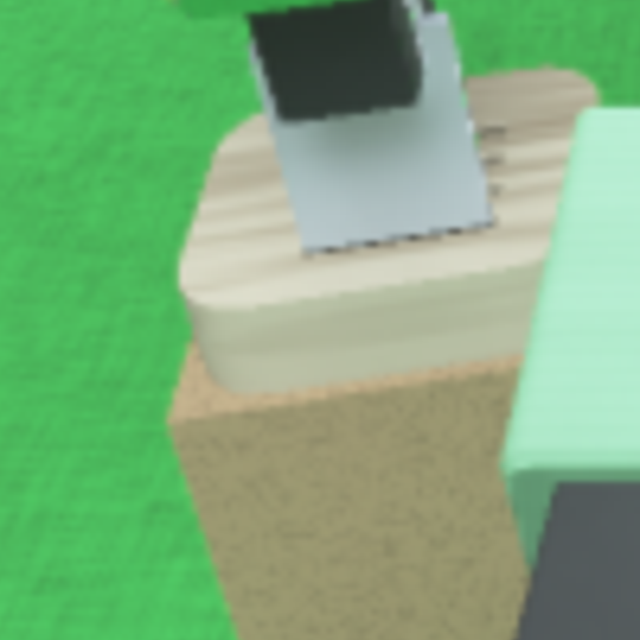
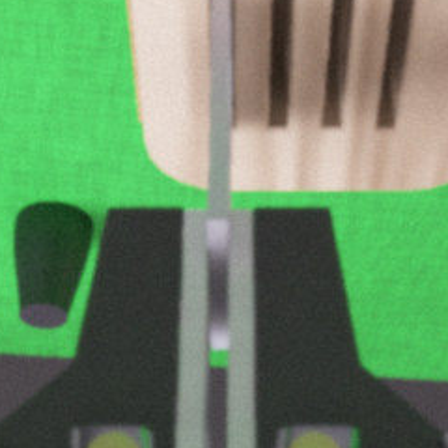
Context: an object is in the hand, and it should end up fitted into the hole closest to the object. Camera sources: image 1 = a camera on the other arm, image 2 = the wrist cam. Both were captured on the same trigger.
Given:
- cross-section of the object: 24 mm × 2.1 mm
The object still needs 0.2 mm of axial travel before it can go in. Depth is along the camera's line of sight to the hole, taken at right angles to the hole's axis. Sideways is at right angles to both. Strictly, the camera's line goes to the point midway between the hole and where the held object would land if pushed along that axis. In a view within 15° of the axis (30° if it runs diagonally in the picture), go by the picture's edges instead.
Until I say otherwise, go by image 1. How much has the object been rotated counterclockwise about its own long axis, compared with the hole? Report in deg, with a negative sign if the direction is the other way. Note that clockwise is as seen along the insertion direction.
0

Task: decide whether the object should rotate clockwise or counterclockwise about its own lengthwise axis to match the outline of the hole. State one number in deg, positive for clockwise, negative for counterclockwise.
0

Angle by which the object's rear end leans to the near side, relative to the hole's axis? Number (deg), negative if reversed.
0

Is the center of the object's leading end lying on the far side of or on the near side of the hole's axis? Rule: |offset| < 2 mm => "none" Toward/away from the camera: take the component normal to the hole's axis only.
none
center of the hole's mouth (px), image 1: [399, 234]
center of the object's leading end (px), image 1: [399, 233]
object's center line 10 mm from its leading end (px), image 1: [384, 172]
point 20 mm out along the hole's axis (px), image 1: [368, 109]
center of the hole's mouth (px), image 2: [222, 63]
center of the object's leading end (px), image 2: [222, 64]
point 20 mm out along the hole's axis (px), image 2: [221, 196]
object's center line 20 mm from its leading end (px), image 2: [220, 198]
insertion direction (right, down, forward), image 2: [0.00, -0.78, 0.62]
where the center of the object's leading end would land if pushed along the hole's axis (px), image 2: [222, 63]
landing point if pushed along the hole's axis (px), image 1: [400, 234]

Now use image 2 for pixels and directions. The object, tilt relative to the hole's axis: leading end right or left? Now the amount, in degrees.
0 degrees
